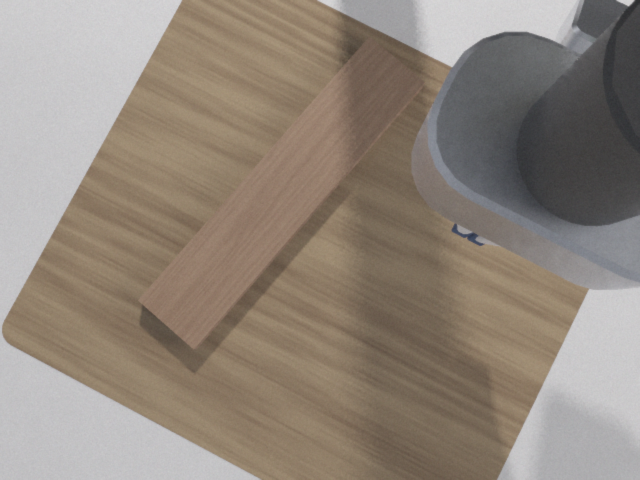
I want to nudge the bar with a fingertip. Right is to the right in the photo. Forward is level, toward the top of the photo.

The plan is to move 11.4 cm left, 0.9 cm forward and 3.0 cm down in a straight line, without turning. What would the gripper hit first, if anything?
Nothing
